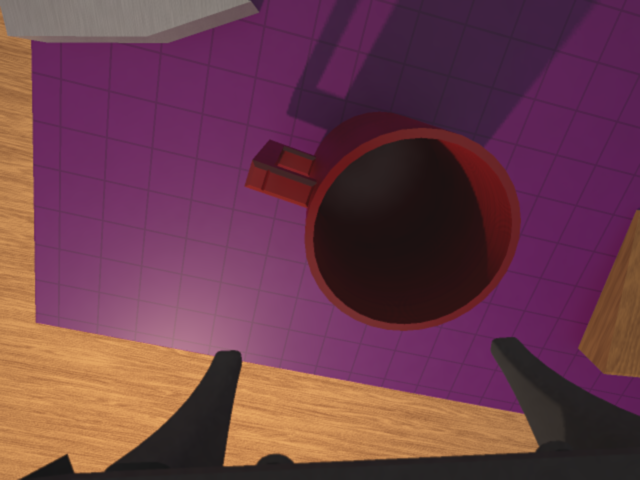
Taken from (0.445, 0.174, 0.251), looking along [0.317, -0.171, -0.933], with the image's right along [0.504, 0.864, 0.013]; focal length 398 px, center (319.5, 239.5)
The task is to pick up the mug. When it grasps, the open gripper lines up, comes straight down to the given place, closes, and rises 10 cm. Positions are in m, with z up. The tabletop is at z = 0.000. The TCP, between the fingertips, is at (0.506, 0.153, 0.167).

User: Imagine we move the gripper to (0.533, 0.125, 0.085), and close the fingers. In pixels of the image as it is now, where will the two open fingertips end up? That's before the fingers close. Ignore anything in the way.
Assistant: (254, 313) and (386, 307)

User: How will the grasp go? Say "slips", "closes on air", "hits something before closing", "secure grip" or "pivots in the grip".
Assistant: hits something before closing

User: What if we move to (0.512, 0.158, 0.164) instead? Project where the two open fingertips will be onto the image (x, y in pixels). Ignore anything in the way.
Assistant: (269, 358) and (510, 346)

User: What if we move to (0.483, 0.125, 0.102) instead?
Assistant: (178, 245) and (336, 237)

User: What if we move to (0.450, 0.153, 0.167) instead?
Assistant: (92, 170) and (393, 155)
